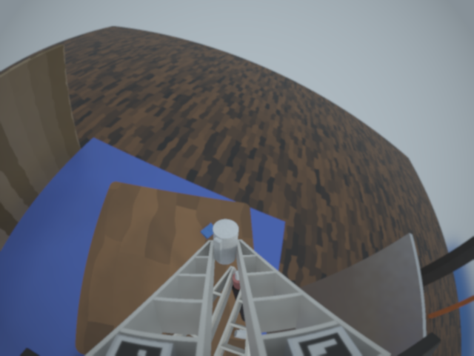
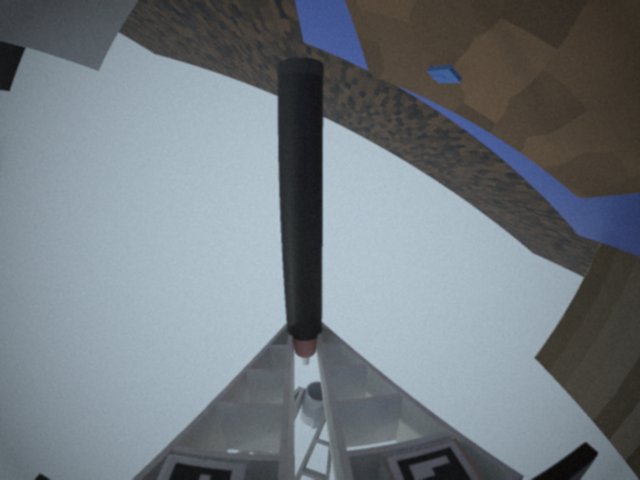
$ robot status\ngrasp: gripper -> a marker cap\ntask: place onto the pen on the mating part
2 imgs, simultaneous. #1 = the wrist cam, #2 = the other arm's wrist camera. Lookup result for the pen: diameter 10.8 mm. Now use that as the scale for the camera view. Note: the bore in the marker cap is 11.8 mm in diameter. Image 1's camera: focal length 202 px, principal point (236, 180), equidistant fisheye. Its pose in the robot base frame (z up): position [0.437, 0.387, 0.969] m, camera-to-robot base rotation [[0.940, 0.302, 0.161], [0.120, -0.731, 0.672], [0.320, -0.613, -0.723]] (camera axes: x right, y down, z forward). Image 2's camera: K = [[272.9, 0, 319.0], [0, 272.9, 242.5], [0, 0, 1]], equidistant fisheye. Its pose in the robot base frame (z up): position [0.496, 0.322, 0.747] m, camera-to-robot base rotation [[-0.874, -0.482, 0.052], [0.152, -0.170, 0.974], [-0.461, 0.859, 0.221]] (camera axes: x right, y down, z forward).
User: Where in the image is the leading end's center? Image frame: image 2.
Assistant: (318, 391)

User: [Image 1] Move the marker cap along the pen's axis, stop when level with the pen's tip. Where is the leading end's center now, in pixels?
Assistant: (229, 271)

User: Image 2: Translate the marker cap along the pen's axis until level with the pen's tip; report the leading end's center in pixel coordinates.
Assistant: (318, 363)

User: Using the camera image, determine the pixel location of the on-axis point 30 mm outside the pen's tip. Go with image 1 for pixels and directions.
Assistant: (232, 250)

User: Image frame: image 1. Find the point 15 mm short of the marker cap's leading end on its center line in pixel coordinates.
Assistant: (225, 242)

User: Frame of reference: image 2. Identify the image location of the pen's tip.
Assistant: (305, 362)

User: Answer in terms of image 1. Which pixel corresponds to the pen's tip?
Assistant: (237, 272)

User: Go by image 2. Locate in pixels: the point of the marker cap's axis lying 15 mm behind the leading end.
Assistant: (314, 405)

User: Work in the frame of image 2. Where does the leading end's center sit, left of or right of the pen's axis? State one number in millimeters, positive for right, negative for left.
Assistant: 6

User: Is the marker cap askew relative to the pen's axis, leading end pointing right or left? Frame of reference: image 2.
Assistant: right

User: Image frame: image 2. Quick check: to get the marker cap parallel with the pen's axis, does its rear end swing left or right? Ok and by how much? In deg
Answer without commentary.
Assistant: 8.4° right

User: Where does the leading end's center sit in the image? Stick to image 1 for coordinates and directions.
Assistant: (225, 255)

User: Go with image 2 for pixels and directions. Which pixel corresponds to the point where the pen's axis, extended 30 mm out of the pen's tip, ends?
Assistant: (307, 399)

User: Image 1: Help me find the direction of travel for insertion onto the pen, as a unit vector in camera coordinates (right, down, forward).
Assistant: [0.10, 0.81, 0.58]

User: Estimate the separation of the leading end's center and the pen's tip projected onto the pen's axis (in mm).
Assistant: 22
